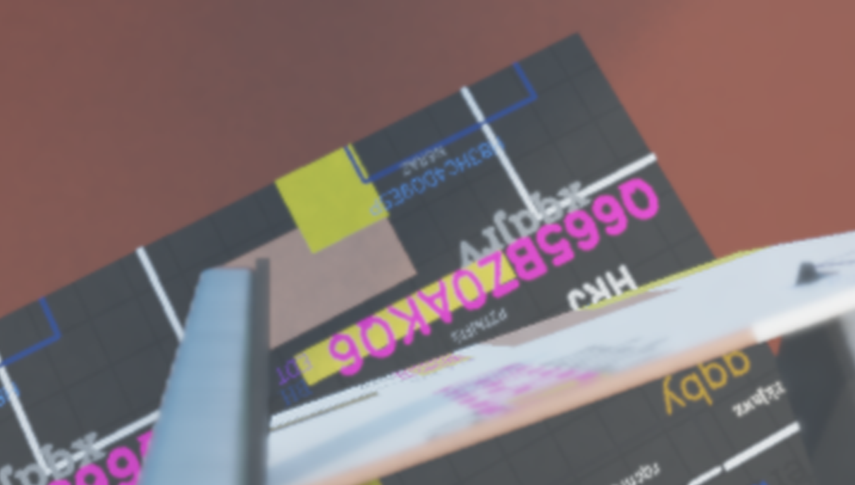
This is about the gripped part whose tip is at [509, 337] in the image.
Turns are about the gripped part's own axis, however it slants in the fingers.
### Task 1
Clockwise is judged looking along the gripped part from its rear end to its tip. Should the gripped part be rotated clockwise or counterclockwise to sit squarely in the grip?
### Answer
Clockwise
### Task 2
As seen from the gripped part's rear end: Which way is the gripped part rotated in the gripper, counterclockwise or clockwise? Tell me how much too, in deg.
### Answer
Counterclockwise, 19 degrees
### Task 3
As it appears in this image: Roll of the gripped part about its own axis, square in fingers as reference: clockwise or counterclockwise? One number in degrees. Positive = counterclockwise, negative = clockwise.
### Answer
+19
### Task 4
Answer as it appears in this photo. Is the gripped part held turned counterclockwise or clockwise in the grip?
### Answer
Counterclockwise
